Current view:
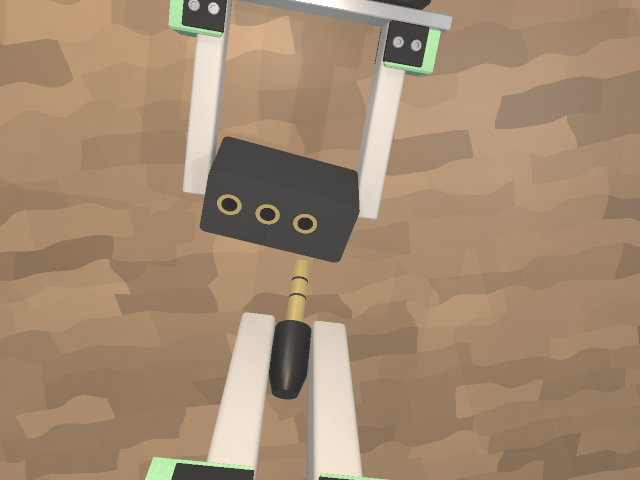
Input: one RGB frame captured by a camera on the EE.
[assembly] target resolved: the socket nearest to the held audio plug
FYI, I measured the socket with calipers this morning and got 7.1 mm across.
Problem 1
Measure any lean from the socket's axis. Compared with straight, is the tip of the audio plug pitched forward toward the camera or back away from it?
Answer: The tip is pitched forward toward the camera.
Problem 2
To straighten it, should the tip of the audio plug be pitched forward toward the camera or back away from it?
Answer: The tip should be pitched back away from the camera.
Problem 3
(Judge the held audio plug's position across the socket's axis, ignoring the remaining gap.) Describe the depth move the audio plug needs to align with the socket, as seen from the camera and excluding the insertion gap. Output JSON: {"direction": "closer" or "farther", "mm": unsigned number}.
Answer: {"direction": "farther", "mm": 2.4}
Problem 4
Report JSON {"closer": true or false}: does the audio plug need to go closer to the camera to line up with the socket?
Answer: {"closer": false}
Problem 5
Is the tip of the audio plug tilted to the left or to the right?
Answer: The tip is tilted to the right.
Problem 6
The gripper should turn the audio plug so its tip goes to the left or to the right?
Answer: So the tip goes to the left.
